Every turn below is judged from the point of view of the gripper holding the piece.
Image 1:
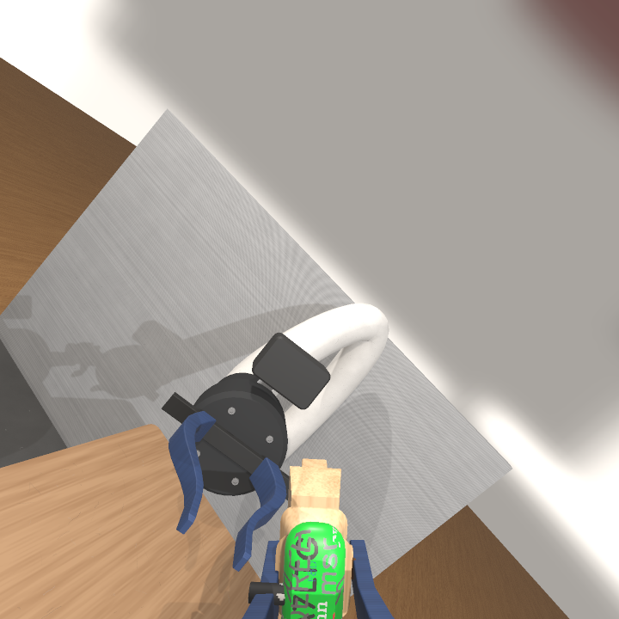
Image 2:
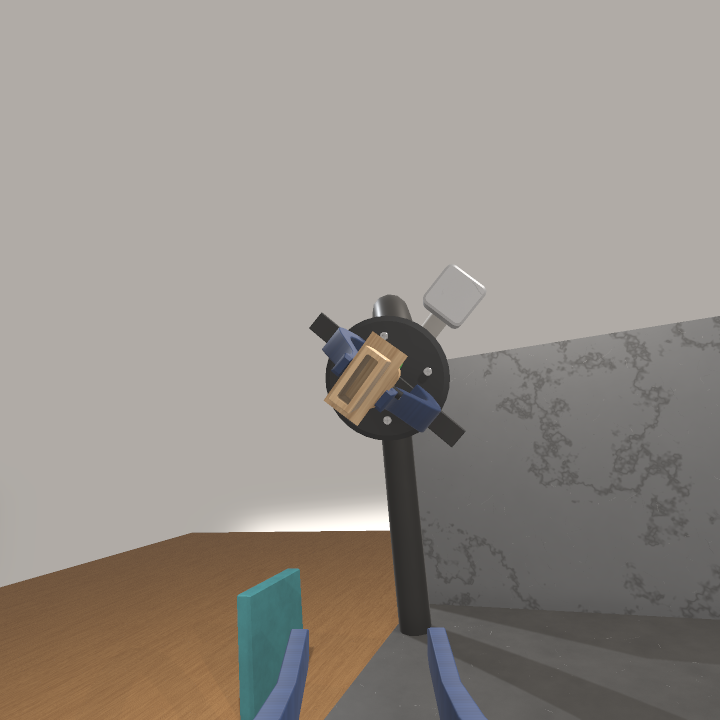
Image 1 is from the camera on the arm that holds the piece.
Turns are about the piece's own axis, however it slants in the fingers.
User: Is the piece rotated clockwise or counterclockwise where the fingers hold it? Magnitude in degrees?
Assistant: 4 degrees clockwise

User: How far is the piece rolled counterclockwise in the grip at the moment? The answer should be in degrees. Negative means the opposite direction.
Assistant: -4
